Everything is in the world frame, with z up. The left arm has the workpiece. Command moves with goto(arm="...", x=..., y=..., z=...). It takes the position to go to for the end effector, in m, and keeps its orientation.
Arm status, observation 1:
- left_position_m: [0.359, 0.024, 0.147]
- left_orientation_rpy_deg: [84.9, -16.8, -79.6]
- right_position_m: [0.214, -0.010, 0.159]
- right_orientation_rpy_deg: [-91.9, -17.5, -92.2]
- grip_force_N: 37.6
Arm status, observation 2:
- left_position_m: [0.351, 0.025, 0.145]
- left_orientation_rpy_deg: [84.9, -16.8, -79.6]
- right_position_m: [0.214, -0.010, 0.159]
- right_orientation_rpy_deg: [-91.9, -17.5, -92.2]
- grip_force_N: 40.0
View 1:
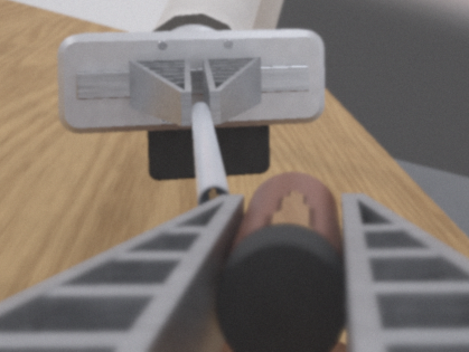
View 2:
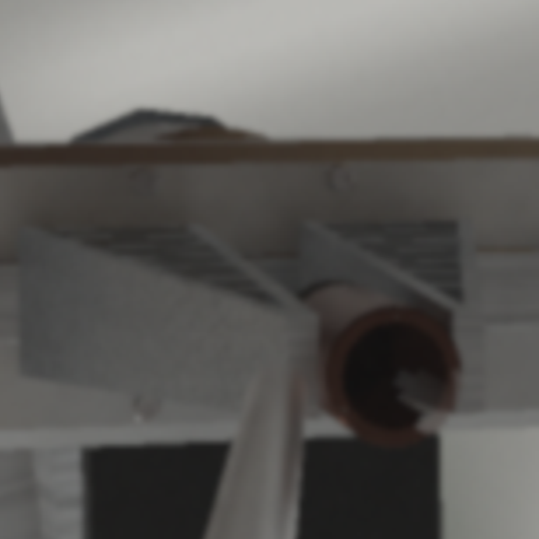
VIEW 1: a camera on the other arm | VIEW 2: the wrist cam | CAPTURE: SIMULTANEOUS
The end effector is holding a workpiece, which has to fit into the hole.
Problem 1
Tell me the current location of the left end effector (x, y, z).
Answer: [0.351, 0.025, 0.145]
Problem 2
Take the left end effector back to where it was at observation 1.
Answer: goto(arm="left", x=0.359, y=0.024, z=0.147)
